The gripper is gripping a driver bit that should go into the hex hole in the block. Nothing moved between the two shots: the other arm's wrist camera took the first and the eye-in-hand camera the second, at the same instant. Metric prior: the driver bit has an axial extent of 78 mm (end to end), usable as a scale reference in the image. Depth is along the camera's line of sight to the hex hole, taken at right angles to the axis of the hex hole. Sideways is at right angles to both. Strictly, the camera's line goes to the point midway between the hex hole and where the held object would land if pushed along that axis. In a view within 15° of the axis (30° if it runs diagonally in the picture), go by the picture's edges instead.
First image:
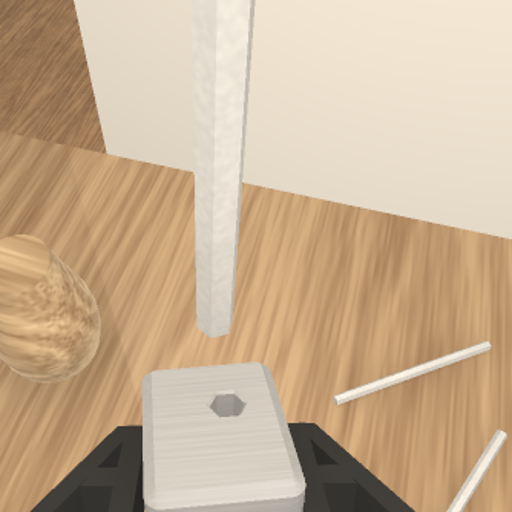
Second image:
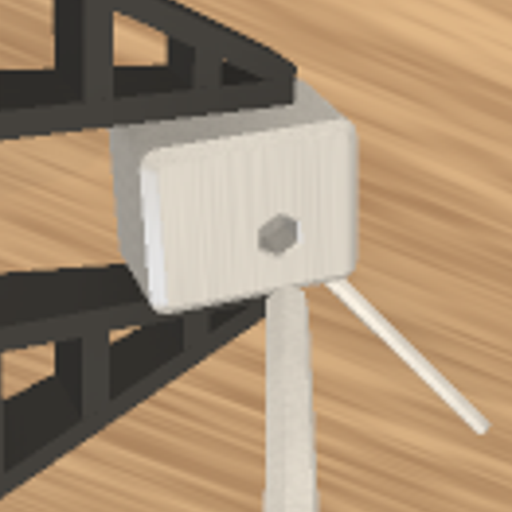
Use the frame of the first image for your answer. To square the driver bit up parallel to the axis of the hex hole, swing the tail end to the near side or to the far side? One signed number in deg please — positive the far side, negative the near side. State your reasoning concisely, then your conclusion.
If it were straight, the driver bit would be seen about 54° from end-on
It's seen about 34° from end-on
Its tail end leans 54 - 34 = 20° to the near side, so its leading end points to the far side
Answer: 20
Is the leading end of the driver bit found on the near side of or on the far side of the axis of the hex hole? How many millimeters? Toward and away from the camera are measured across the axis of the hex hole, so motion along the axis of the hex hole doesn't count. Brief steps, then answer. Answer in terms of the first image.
The first image: leading end at [214, 323], hex hole at [227, 403]
The second image: leading end at [287, 302], hex hole at [280, 236]
Let g be the gap along the axis, d the offset away from the first image's camera, and s the offset to the right in the first image
s ≈ -1.5 mm
In the first image it looks 9.1 mm out along the axis: 0.72 g + 0.7 d + 0.01 s = 9.1
In the second image it looks -3.7 mm across the axis (right is positive): 0.76 d - 0.65 s = -3.7
Solving: g = 18.6 mm, d = -6.2 mm
Answer: near side, 6.2 mm
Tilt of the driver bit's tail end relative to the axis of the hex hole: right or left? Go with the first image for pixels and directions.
right
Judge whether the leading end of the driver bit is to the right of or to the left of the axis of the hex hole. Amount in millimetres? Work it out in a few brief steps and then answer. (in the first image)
Leading end at [214, 323], hex hole at [227, 403]
Gap along the axis ≈ 18.9 mm
Pushed straight in, it lands at [216, 436]
Its miss has a component of 11.0 px left
Scale that way ≈ 7.13 px/mm
Offset = 11.0 / 7.13 = 1.5 mm
Answer: left, 1.5 mm
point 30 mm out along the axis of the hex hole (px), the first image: [226, 215]
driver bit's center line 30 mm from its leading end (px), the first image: [220, 104]
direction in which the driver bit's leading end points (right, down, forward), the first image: [0.02, 0.64, 0.77]
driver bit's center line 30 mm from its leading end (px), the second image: [291, 476]
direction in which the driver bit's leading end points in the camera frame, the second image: [0.01, -0.46, 0.89]
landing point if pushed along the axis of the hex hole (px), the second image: [229, 227]
